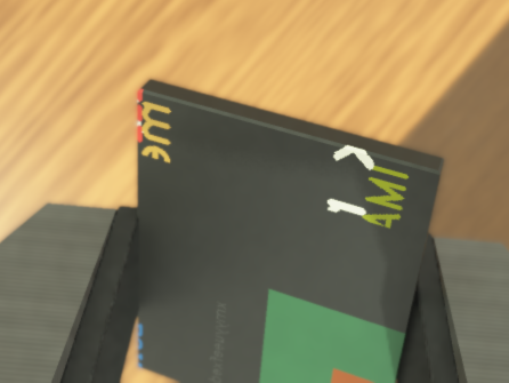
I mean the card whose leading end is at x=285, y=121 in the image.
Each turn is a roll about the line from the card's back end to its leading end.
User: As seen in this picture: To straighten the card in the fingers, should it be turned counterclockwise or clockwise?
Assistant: counterclockwise
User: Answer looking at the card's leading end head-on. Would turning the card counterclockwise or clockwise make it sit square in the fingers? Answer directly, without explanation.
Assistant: counterclockwise
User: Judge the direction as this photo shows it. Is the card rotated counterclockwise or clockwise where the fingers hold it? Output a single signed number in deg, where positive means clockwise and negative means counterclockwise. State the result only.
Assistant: 17
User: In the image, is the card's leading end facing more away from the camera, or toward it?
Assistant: toward
